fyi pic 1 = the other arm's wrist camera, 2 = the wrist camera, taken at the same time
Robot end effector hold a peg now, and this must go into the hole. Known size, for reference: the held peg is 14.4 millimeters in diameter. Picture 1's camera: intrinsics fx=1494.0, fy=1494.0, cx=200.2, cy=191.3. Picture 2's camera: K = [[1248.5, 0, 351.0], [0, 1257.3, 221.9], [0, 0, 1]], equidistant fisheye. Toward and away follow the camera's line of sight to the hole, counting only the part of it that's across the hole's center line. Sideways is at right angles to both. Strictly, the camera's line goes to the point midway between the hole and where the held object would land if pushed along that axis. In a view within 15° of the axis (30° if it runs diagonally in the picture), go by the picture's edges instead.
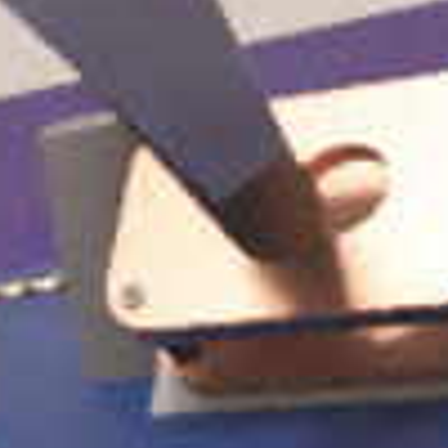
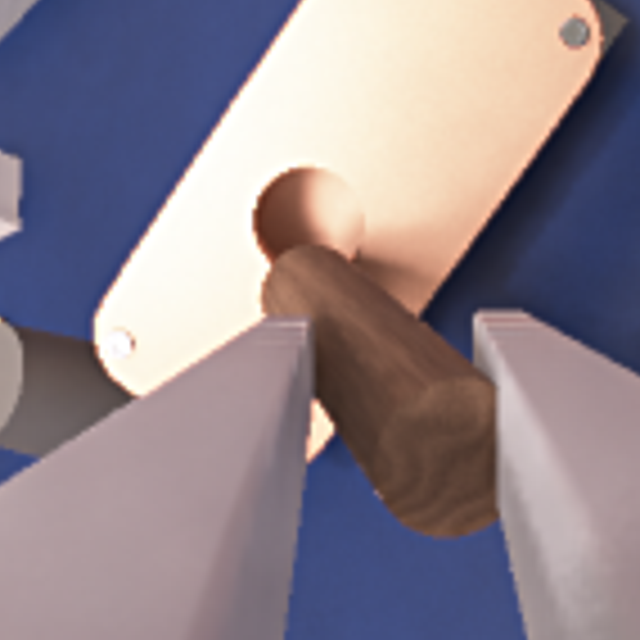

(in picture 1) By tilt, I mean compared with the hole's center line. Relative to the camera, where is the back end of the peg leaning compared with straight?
Toward the camera
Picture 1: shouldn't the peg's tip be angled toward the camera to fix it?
yes
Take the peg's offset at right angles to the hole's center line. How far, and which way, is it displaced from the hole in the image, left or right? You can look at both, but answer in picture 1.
9 mm left
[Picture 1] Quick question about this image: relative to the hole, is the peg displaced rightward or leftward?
It's displaced leftward.
